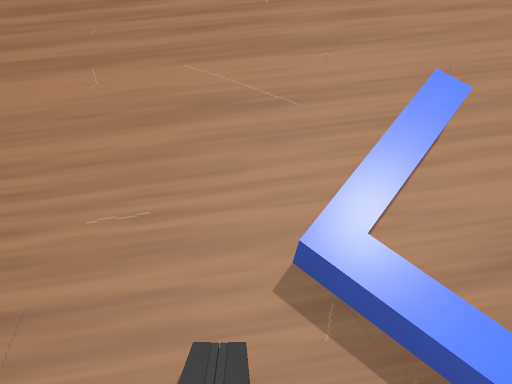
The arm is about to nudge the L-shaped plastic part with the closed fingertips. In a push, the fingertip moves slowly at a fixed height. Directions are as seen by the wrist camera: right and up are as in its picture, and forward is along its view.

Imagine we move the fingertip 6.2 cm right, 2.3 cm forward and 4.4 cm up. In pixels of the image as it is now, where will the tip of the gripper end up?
[387, 228]

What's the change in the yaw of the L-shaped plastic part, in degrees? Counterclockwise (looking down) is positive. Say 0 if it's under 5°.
0

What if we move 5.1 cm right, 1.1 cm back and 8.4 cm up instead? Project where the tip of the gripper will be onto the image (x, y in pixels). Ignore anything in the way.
[386, 104]
